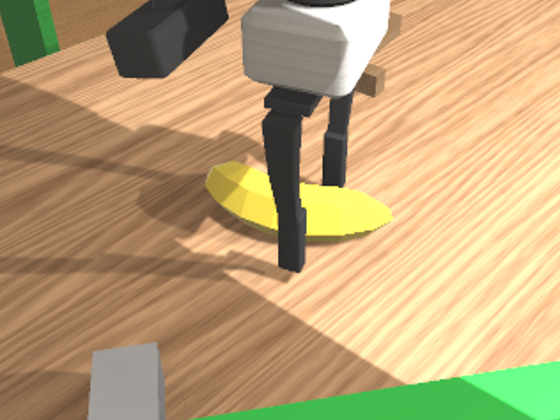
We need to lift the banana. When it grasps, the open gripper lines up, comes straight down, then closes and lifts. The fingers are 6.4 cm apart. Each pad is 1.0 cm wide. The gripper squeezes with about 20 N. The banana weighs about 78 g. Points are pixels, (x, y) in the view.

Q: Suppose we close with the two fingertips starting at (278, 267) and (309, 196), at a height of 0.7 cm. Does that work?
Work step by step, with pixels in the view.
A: Way in: clear.
The fingers overlap it by 2.4 cm from their tips.
Width at the pads: 3.4 cm
Once gripped, the pads press on it head-on.
Weight: about 78 g
Center of mass: (285, 203), 1.2 cm horizontally from the middle of where it's gripped
The pads can hold that.
Answer: Yes
